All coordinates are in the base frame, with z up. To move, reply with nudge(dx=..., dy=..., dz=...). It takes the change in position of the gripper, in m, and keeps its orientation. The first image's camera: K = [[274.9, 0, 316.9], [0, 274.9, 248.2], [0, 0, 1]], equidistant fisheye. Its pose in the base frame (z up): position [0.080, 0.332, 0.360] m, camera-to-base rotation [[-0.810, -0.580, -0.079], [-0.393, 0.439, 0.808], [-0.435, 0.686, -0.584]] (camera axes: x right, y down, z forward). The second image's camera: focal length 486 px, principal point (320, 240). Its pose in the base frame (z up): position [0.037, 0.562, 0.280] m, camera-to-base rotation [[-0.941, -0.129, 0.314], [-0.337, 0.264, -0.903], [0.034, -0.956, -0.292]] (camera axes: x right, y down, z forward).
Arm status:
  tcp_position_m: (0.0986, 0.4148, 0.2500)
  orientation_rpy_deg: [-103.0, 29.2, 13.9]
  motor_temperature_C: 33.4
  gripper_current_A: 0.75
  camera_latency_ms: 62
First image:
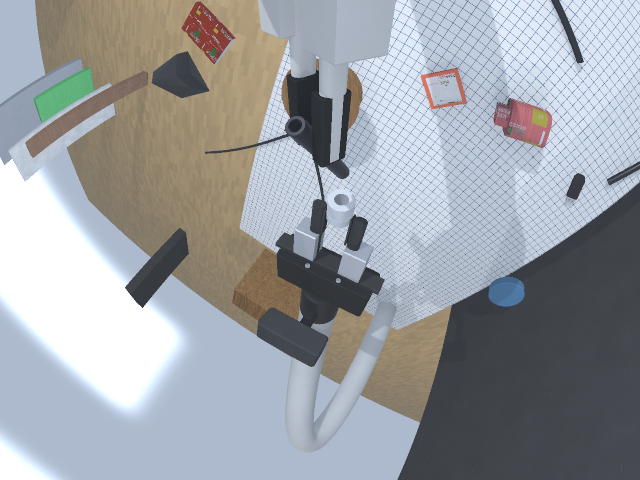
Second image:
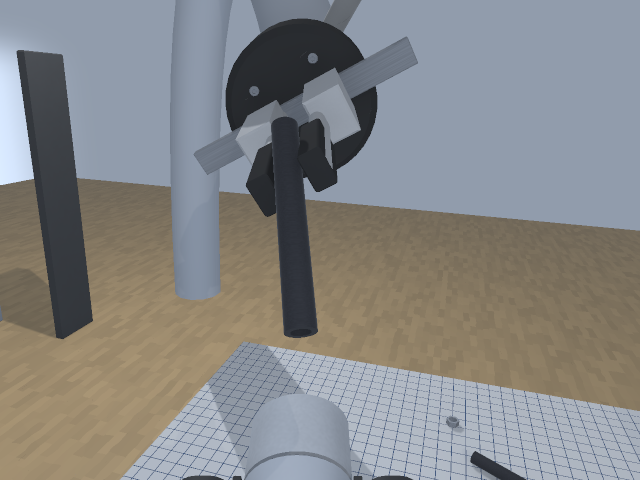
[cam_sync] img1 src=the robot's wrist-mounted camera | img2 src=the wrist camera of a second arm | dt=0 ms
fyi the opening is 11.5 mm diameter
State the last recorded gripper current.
0.75 A
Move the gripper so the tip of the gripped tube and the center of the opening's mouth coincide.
nudge(dx=-0.0114, dy=0.0283, dz=-0.0079)
